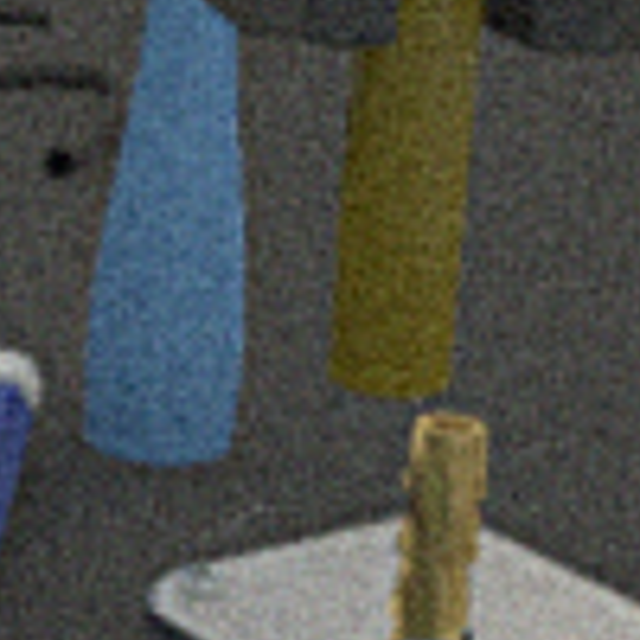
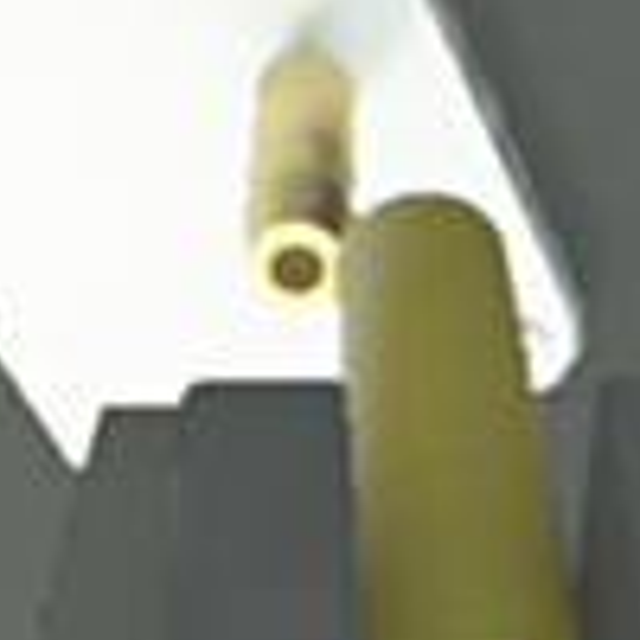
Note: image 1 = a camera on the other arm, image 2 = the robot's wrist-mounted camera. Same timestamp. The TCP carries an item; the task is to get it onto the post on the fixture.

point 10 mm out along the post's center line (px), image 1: (465, 318)
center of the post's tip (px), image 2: (296, 269)
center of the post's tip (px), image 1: (452, 425)
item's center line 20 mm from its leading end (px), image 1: (406, 153)
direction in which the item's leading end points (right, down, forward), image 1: [-0.08, 0.92, 0.38]
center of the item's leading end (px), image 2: (422, 267)
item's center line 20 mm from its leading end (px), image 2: (444, 460)

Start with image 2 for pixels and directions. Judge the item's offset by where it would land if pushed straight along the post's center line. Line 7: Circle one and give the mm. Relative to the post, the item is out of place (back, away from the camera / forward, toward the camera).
Forward, toward the camera, 3 mm

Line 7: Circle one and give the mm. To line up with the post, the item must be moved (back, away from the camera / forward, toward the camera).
Back, away from the camera, 3 mm
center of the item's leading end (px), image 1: (387, 380)

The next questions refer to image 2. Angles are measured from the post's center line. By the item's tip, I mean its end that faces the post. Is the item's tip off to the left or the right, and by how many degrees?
The left, 2°

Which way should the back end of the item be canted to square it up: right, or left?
It should be canted left.
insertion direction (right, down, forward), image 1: [-0.11, 0.92, 0.37]
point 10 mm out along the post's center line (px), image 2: (292, 354)
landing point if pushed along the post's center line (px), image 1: (380, 437)
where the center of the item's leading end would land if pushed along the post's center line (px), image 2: (420, 225)

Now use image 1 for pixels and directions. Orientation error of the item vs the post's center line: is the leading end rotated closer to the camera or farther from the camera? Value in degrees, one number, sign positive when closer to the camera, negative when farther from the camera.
-1

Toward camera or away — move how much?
6 mm away from the camera.
